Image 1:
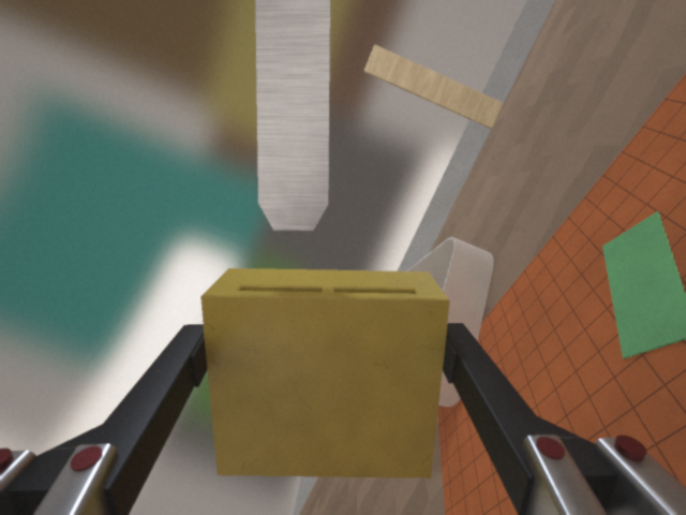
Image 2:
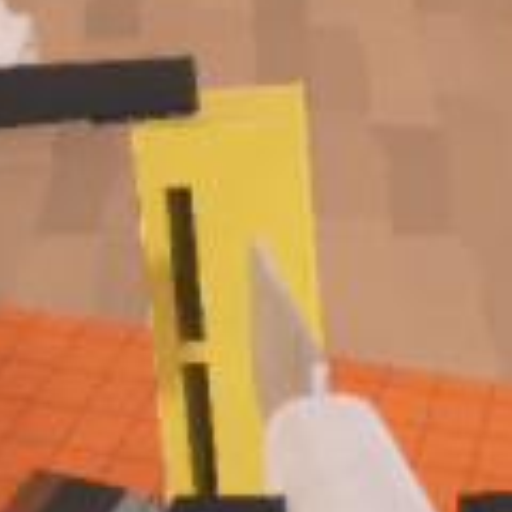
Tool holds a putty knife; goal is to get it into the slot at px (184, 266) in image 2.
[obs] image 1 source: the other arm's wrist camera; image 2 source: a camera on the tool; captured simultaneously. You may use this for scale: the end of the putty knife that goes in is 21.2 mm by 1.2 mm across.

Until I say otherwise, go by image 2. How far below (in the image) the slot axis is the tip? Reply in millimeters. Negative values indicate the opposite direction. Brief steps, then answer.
Tip at (251, 300), slot at (184, 266)
Gap along the axis ≈ 14.9 mm
Pushed straight in, it lands at (256, 277)
Its miss has a component of 12.2 px down in the image
Scale that way ≈ 6.51 px/mm
Offset = 12.2 / 6.51 = 1.9 mm
Final answer: 1.9

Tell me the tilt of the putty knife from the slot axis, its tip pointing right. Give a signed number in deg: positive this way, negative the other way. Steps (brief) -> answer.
Tip at (251, 300)
50 mm back along its center line: (292, 405)
If it were straight, that would be at (226, 413)
The difference has a component of 66.2 px right
At about 9.52 px/mm, that's 66.2 / 9.52 = 7.0 mm
Its back end leans asin(7.0 / 50) = 8° that way, so its tip points left
Final answer: -8

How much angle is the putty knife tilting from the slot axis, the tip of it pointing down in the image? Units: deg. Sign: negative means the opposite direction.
1

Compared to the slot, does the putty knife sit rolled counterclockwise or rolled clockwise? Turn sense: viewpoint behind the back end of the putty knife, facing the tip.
Clockwise
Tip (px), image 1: (293, 230)
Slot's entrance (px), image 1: (280, 288)
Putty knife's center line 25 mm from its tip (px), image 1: (293, 145)
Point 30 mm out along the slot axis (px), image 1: (277, 182)
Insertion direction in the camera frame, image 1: [-0.02, 0.96, 0.27]
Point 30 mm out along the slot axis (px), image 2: (161, 315)
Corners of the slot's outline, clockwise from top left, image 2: (164, 188), (190, 187), (204, 341), (179, 343)
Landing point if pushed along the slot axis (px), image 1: (294, 276)

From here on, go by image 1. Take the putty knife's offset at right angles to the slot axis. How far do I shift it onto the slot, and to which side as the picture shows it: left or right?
4.1 mm to the left
